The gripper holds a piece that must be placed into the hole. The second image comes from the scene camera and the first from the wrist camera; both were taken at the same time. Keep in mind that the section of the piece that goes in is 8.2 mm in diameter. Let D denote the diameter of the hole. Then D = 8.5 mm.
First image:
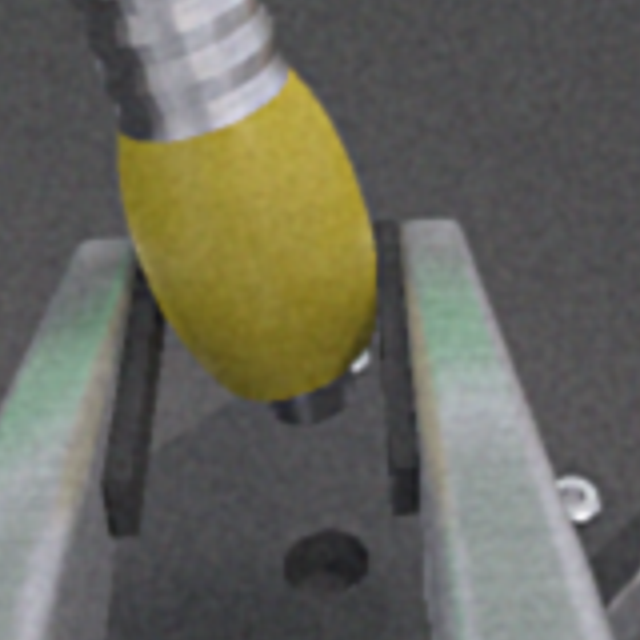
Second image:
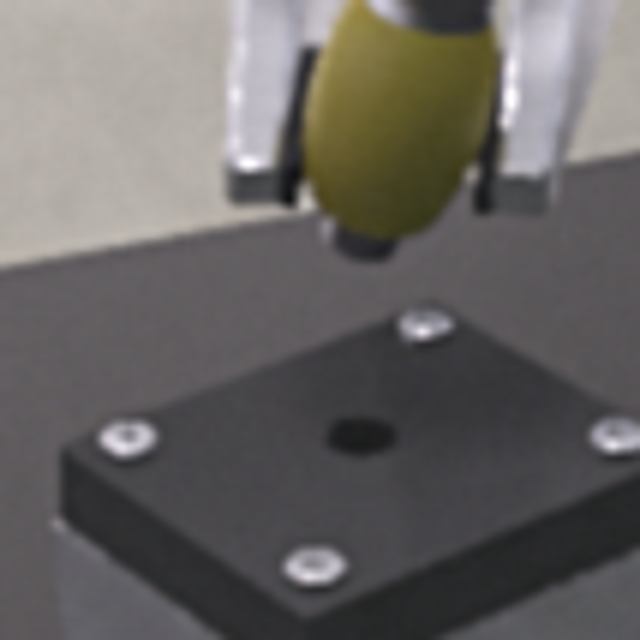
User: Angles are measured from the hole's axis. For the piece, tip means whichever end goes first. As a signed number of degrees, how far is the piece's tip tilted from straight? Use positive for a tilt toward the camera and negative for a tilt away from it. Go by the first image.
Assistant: +6°
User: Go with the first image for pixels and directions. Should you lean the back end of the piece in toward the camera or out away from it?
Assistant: toward
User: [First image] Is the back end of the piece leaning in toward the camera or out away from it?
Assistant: away
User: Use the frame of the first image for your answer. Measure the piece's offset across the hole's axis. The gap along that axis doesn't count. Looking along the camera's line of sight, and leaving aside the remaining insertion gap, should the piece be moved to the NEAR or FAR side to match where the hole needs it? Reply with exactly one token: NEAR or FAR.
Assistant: FAR
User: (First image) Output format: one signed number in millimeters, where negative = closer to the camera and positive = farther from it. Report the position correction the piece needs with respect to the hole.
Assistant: 1.8
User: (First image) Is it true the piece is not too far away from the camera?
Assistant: Yes
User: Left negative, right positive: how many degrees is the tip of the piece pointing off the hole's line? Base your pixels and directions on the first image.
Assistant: 14°
